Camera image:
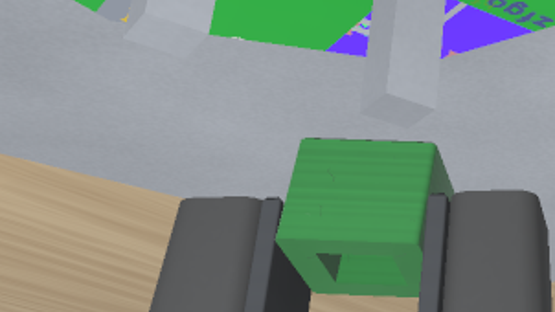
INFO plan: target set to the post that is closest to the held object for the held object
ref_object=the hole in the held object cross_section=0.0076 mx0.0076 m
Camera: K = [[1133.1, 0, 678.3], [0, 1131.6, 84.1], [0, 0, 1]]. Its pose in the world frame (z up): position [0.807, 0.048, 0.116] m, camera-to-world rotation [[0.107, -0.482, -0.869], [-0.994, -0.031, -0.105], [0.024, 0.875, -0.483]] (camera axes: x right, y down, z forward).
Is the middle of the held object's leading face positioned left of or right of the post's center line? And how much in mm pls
1 mm left
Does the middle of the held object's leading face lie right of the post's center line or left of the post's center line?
Left
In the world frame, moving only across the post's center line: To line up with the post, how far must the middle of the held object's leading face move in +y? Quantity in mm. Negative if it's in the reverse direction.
-1
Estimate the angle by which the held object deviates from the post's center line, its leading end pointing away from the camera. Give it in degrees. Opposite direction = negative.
2
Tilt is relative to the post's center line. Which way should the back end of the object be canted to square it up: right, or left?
It should be canted right.
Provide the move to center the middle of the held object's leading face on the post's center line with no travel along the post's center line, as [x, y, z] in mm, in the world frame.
[-0.4, -0.7, 0.0]
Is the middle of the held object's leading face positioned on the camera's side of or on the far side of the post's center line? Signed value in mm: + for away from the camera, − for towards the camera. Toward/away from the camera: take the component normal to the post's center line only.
0
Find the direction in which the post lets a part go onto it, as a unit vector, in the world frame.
[0.00, 0.00, -1.00]
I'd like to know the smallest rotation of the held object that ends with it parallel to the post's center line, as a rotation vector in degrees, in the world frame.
[4, -3, 0]
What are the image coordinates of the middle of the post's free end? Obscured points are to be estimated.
(397, 111)
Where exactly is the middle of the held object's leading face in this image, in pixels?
(383, 170)
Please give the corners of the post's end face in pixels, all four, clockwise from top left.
(358, 113), (386, 92), (435, 109), (407, 128)
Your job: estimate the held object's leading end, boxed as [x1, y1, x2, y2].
[299, 135, 459, 202]
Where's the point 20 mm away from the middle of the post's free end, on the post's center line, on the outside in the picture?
(378, 286)
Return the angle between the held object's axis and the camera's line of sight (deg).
64
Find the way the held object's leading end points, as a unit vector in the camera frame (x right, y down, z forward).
[0.04, -0.84, 0.54]
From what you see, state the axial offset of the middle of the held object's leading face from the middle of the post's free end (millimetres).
7
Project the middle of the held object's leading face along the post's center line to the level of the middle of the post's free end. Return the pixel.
(390, 109)
